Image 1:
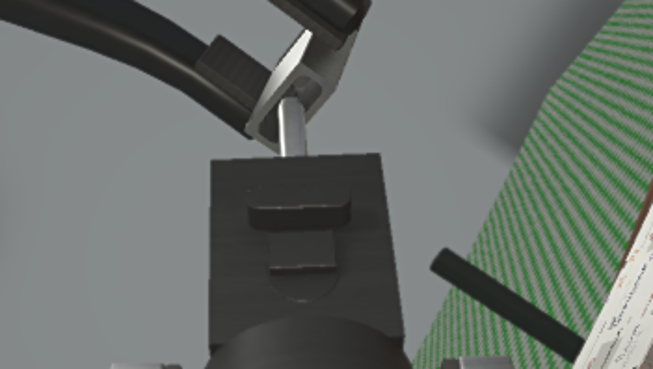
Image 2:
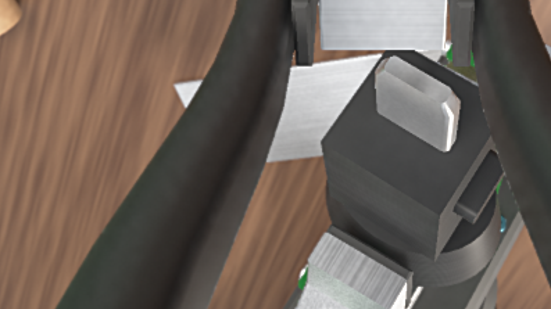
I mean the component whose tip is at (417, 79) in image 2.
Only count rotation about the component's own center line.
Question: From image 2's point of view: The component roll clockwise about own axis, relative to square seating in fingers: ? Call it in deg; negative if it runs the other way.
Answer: 2.2

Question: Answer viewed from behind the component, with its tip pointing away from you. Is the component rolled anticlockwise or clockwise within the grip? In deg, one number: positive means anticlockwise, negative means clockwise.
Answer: 2.2

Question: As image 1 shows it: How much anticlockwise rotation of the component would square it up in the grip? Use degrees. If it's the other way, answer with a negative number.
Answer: -2.2
